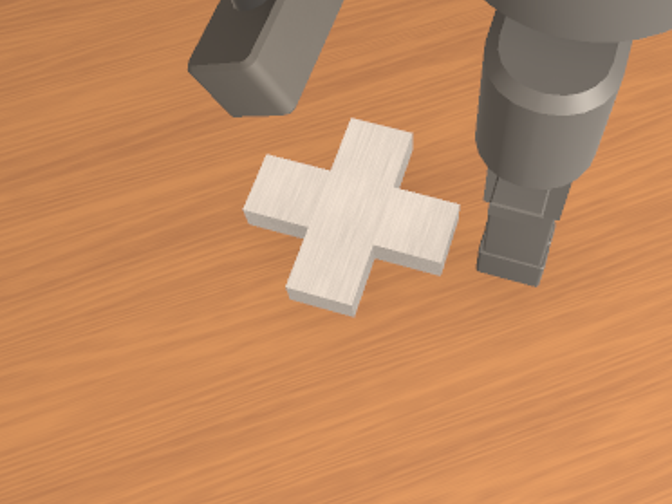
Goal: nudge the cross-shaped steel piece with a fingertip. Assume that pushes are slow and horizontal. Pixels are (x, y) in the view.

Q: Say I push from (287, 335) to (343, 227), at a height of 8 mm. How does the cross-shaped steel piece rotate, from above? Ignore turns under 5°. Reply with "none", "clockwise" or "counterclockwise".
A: none
